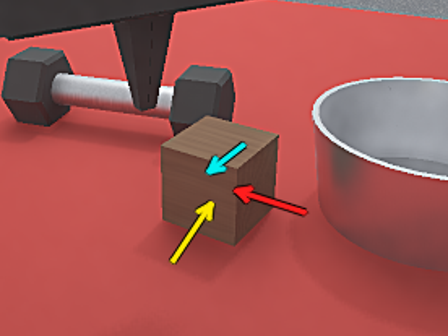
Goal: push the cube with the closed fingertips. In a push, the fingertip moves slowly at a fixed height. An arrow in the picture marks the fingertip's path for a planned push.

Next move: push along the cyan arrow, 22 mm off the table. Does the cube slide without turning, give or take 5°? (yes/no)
no
